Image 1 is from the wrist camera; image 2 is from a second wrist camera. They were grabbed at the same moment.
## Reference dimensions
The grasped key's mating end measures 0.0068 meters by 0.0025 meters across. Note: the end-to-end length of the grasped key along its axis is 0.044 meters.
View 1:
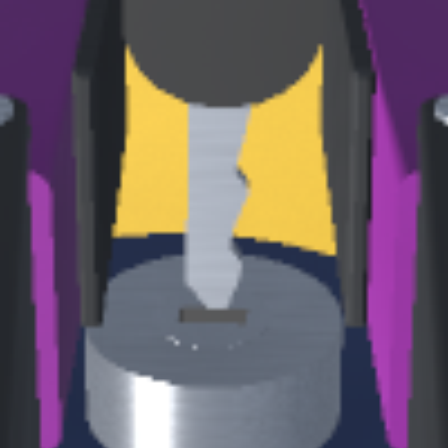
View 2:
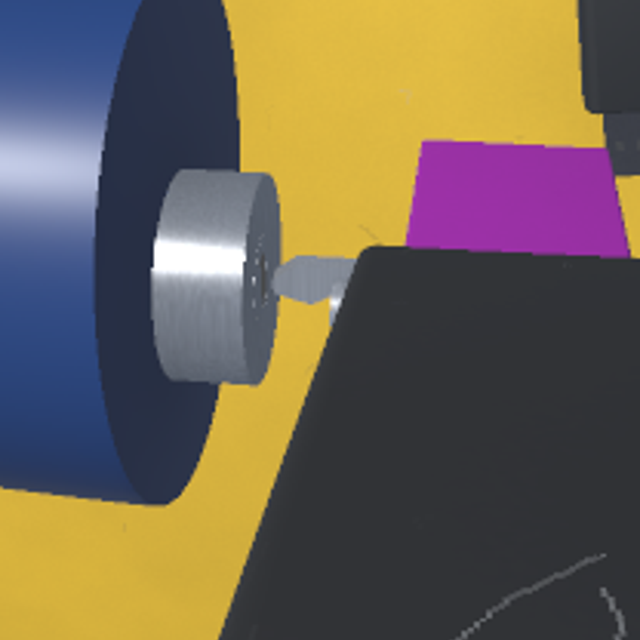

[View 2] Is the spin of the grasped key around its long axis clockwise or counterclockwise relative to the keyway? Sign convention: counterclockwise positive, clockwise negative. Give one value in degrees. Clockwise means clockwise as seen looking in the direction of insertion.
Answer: 4

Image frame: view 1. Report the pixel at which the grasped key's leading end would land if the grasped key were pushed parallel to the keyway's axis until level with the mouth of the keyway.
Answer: (217, 313)

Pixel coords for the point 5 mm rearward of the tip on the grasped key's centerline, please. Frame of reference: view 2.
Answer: (311, 283)

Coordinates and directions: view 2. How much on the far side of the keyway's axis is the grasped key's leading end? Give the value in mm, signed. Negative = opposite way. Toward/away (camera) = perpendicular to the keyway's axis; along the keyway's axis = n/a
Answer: 1

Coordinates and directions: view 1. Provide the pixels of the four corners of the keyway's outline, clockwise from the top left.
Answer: (180, 307), (247, 309), (246, 324), (178, 322)

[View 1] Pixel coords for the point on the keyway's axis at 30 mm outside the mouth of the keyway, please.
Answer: (212, 59)

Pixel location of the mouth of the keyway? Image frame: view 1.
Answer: (213, 315)

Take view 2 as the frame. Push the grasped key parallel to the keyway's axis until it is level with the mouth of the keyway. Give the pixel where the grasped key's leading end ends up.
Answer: (264, 280)

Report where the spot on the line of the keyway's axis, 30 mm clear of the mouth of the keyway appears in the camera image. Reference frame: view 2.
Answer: (492, 291)

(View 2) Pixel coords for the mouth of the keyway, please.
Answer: (263, 279)

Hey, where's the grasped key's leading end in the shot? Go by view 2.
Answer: (274, 280)

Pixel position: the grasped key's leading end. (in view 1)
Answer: (217, 302)

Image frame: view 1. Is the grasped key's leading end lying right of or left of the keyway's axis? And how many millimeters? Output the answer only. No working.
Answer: 0 mm
